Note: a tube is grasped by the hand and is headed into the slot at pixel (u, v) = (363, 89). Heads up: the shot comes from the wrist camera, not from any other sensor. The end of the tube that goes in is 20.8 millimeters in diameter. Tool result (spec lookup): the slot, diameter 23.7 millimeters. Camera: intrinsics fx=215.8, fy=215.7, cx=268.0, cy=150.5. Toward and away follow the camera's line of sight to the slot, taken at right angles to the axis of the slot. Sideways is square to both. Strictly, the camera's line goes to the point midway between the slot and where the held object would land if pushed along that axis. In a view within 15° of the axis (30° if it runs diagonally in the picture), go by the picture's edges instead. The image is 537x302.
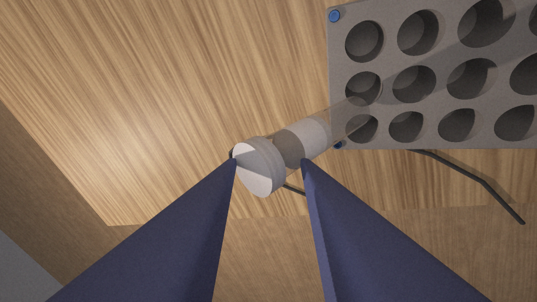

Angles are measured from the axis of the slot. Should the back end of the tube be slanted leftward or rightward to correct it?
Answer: It should be slanted rightward.
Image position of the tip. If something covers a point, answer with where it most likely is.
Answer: (354, 111)
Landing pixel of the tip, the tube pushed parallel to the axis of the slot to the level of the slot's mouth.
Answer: (353, 105)
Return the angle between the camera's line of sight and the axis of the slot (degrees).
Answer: 14.3°
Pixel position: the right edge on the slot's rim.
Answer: (382, 84)
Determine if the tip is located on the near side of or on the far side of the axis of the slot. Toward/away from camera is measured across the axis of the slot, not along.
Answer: far side
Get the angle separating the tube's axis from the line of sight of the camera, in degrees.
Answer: 30.4°
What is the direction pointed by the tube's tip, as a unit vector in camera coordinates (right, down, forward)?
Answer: [0.71, -0.38, 0.59]
